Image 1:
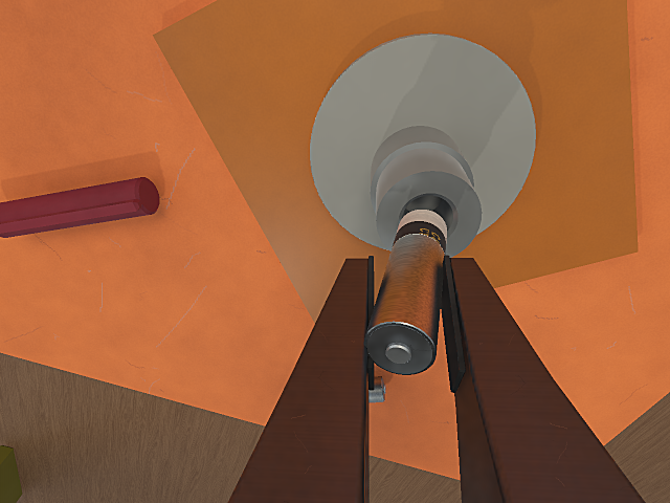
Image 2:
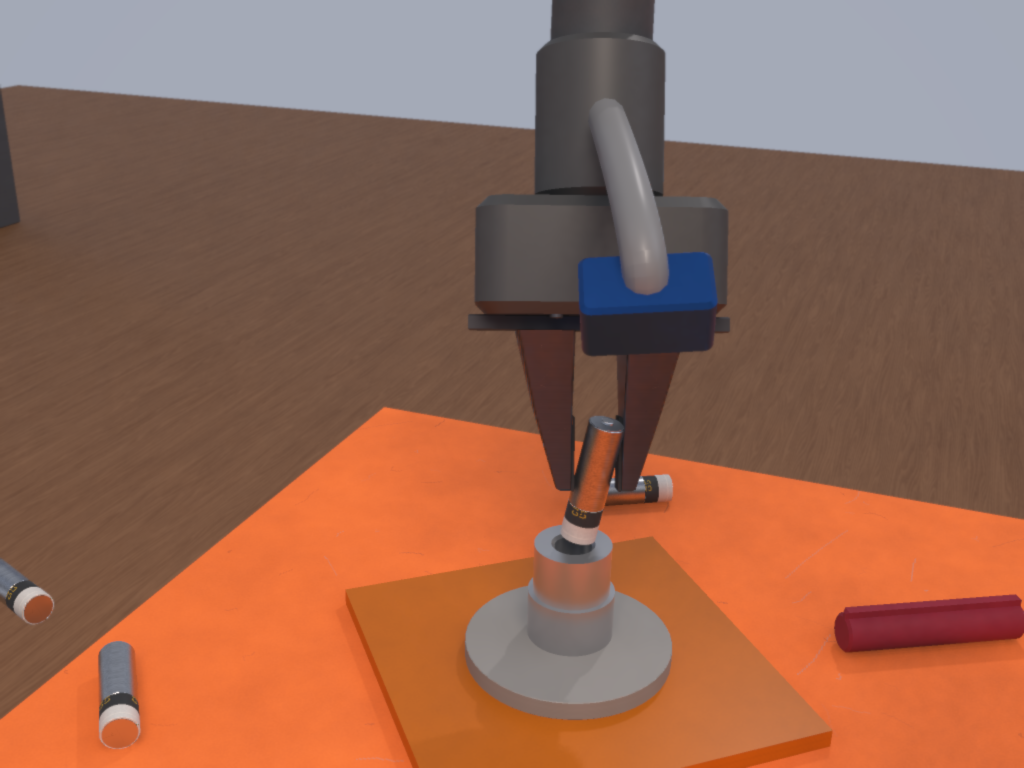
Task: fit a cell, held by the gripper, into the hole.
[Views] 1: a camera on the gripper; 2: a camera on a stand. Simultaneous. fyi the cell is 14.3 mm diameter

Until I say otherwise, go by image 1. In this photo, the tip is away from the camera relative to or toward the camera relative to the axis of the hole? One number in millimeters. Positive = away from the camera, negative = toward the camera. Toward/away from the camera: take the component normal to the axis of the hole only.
+2
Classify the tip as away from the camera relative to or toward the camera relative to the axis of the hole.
away
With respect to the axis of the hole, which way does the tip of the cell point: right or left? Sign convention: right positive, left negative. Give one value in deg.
+10
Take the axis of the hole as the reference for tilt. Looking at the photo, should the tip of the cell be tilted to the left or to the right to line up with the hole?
To the left.
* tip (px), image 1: (422, 230)
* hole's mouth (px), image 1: (428, 220)
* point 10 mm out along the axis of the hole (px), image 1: (432, 236)
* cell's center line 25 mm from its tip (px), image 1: (413, 278)
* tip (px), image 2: (577, 535)
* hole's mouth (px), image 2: (573, 543)
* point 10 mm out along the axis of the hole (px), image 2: (574, 521)
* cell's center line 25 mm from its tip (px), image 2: (592, 480)
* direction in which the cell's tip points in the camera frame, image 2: [-0.20, 0.91, 0.37]
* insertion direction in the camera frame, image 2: [-0.02, 0.92, 0.38]
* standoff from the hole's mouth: 2 mm
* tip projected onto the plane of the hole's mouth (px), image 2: (577, 540)
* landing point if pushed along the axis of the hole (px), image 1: (421, 226)
